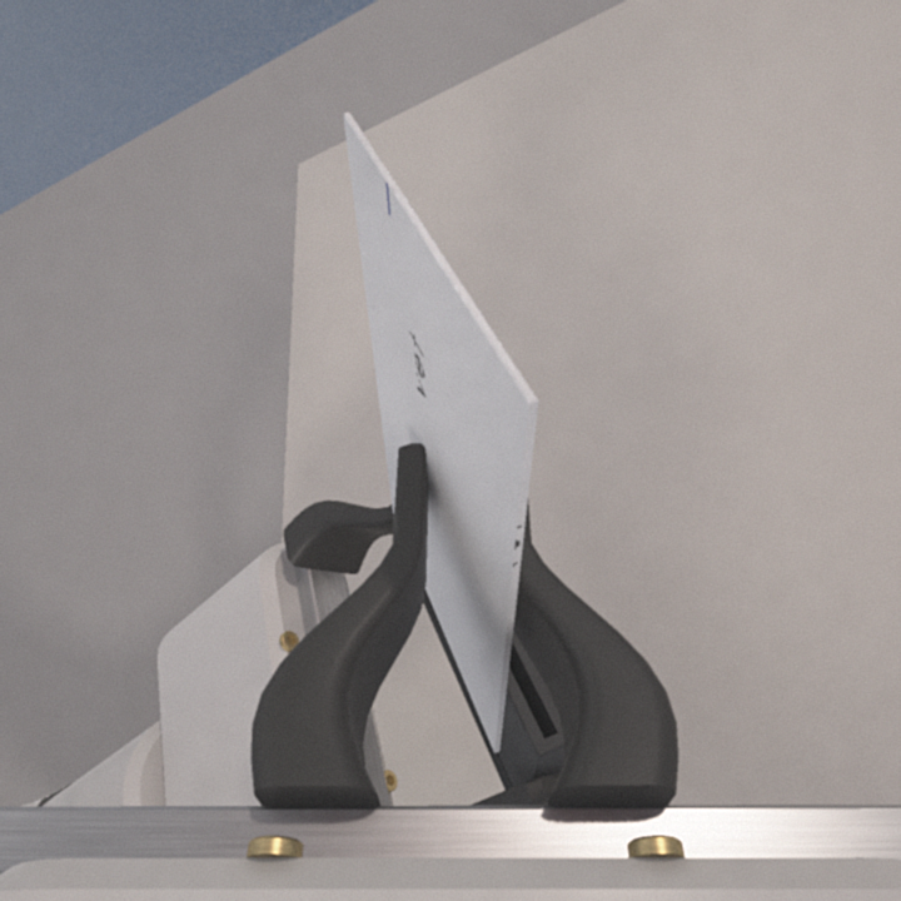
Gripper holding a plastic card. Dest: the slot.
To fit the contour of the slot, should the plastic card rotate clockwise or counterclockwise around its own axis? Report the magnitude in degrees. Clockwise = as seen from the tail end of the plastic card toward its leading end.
counterclockwise, 1°
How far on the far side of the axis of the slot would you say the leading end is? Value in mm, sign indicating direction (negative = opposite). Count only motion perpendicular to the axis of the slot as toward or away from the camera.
-3.5
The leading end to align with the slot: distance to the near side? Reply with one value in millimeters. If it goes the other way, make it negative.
-3.5
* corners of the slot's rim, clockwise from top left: [426, 498], [437, 494], [558, 733], [544, 739]
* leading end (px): [440, 618]
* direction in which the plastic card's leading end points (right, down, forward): [0.01, 0.64, 0.77]
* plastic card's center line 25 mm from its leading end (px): [436, 547]
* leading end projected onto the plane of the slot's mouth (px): [440, 618]
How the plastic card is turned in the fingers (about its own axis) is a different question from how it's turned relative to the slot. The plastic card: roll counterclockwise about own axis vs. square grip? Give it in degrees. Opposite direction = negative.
22
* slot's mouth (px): [484, 602]
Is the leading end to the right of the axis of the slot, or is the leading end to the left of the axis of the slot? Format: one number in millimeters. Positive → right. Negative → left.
-8.7
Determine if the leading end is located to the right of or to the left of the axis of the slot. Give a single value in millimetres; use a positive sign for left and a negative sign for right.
8.7
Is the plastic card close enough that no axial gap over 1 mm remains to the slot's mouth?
yes
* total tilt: 0°
